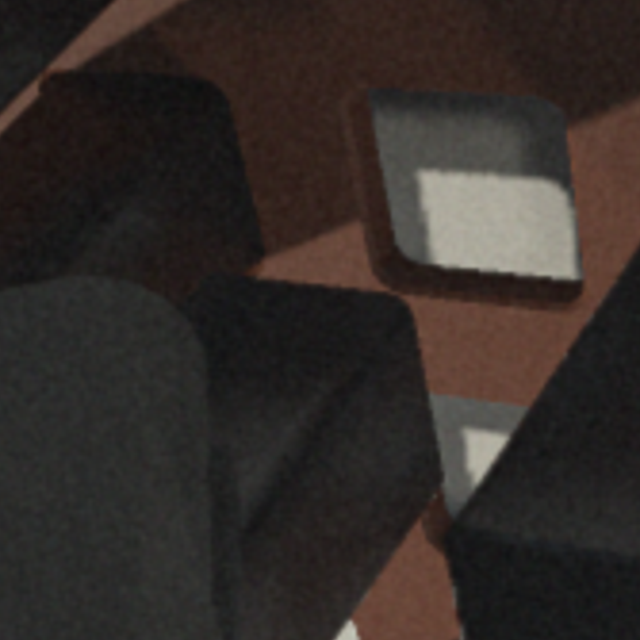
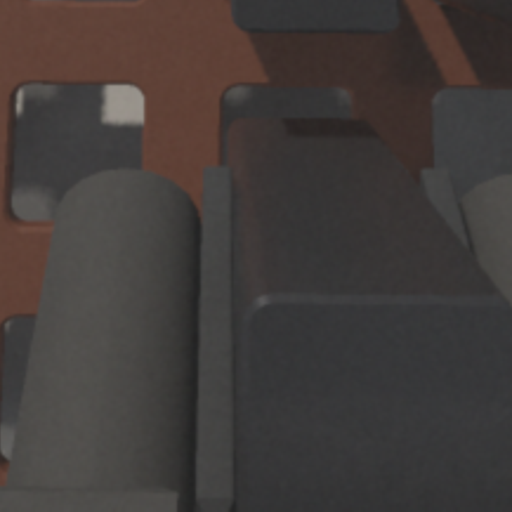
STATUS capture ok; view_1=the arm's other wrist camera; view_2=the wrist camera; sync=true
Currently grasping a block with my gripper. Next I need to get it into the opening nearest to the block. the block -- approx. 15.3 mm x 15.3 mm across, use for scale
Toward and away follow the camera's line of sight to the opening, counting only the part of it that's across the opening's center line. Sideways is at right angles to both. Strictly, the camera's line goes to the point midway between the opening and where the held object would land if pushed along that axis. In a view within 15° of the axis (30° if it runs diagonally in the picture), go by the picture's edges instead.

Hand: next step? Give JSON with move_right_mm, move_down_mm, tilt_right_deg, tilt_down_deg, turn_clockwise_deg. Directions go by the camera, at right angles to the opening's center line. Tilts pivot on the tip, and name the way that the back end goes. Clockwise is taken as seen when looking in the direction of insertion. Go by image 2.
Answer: {"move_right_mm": 0.0, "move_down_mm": 0.2, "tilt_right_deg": 0, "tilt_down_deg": 0, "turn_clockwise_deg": 0}
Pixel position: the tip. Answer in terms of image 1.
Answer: (323, 379)
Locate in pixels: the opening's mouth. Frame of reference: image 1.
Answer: (463, 200)
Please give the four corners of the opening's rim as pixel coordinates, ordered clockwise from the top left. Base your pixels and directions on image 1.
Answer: (340, 89), (560, 101), (585, 310), (379, 287)
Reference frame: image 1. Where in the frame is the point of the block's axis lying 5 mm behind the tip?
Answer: (286, 428)
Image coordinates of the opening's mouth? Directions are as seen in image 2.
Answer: (288, 158)
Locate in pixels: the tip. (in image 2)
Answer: (301, 197)
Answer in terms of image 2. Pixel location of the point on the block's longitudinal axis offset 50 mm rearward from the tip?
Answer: (368, 403)
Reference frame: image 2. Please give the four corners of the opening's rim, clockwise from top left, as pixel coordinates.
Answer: (223, 86), (353, 88), (355, 231), (221, 229)
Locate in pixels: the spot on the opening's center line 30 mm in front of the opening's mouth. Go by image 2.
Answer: (309, 224)
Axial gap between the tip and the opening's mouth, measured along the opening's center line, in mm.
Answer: 20.5 mm
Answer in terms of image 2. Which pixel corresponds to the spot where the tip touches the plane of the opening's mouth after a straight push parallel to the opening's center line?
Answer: (288, 156)
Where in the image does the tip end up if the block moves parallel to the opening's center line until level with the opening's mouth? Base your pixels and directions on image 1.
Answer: (460, 200)
